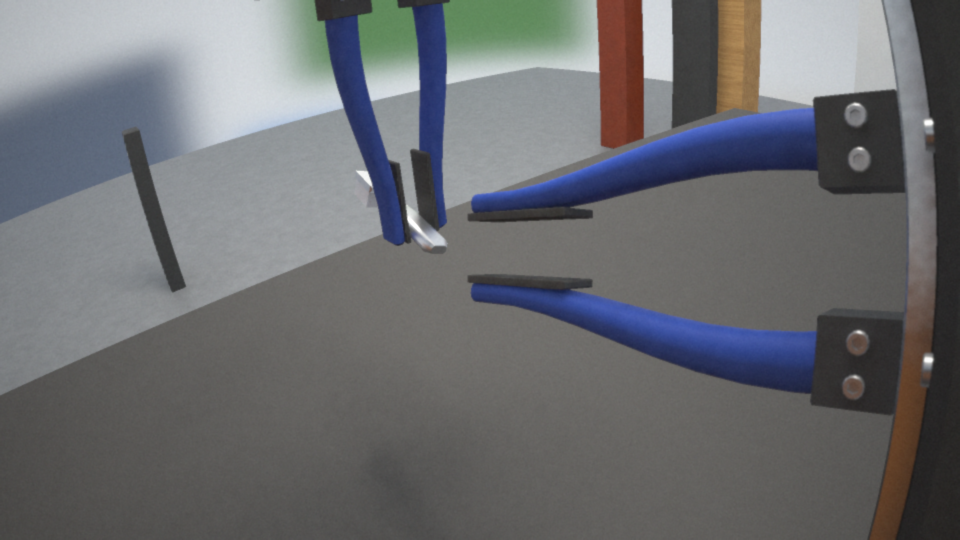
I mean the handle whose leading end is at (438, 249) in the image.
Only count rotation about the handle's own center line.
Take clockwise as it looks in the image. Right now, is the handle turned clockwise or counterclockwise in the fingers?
clockwise

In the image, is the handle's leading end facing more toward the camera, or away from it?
toward

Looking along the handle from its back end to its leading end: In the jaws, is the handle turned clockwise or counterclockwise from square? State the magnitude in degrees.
counterclockwise, 18°
